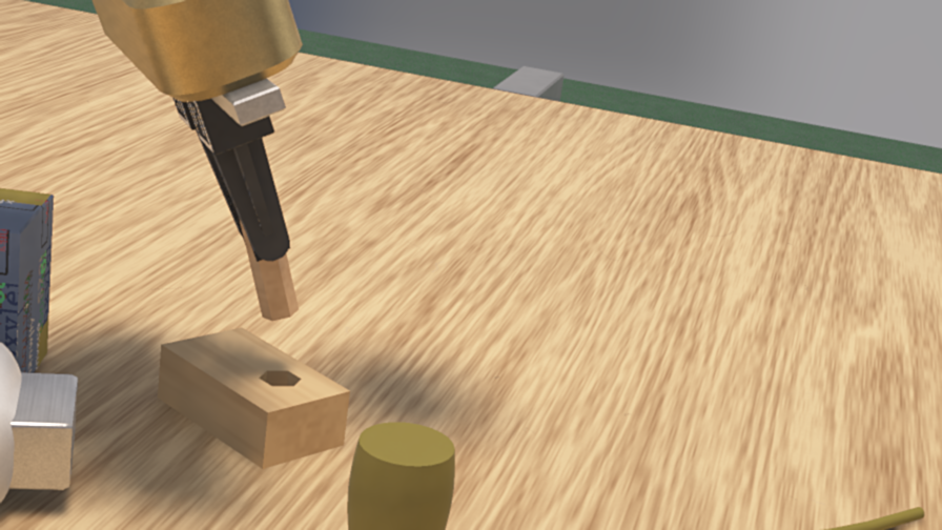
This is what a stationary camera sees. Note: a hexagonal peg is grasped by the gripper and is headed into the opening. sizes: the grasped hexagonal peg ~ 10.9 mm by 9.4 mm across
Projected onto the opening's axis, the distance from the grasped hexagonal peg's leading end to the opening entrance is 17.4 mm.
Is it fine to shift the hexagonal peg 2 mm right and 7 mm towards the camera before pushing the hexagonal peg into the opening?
No. Swing the hexagonal peg's tail end 17 degrees right, pivoting on its tip. Roll it 4 degrees counterclockwise, as seen from its tail end. Then make that move, and slide it straight in.
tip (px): (280, 313)
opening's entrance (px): (280, 378)
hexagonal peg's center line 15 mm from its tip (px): (269, 265)
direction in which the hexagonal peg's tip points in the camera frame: [0.16, 0.92, 0.35]
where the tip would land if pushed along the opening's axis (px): (275, 368)
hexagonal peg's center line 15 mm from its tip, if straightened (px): (285, 265)
